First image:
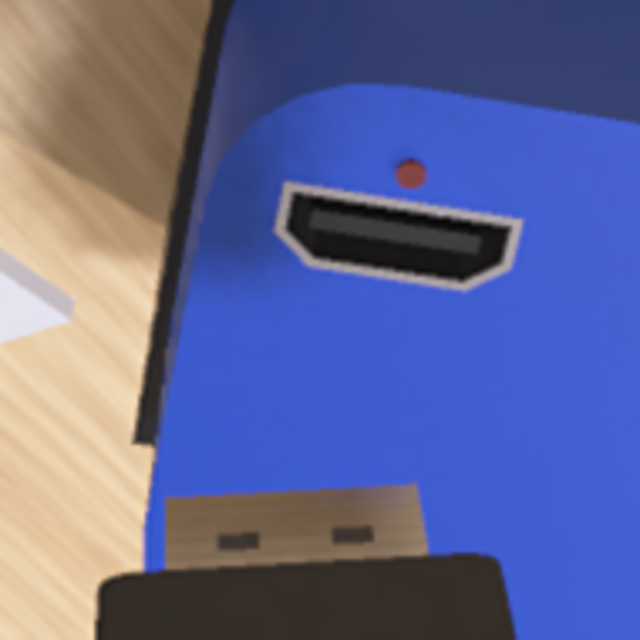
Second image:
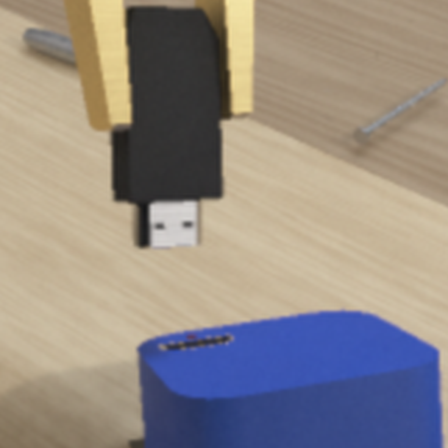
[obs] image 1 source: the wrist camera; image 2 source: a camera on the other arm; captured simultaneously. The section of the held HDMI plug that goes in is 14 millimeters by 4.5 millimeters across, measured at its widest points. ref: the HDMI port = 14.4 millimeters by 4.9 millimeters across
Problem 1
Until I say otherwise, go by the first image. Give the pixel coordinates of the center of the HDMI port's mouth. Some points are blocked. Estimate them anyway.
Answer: [395, 239]
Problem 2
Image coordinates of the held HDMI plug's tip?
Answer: [292, 522]
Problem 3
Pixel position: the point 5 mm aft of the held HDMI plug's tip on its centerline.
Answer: [297, 582]
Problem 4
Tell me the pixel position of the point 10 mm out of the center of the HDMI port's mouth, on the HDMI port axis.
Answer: [397, 340]
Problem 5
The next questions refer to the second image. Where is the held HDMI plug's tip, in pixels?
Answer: [169, 246]
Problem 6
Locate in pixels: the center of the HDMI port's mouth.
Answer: [197, 343]
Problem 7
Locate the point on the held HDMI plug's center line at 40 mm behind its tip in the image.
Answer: [163, 45]
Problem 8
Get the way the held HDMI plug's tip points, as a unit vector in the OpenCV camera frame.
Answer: [0.03, 1.00, 0.02]
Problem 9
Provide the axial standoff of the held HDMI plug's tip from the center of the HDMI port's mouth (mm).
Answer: 21.8 mm
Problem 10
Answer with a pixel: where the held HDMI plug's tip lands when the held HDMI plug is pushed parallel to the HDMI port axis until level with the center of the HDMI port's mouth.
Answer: [177, 352]
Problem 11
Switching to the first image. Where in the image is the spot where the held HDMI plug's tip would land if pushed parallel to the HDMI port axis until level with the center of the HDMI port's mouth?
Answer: [303, 278]
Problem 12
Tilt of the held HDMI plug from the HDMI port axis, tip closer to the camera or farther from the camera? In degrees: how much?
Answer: Farther, 5°
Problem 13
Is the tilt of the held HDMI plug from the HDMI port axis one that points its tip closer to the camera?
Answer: No
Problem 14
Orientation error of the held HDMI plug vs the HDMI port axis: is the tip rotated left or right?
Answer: Left
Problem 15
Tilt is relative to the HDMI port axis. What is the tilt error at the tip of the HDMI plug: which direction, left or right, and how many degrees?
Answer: Left, 5°
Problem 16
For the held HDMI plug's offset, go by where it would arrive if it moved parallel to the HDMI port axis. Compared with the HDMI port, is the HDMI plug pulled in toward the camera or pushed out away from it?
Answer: Pushed out
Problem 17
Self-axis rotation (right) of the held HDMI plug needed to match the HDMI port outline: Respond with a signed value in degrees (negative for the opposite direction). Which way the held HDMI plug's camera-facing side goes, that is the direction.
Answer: +11
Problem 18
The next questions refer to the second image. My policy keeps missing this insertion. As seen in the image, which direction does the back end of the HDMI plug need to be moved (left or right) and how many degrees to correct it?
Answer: Left, 2 degrees
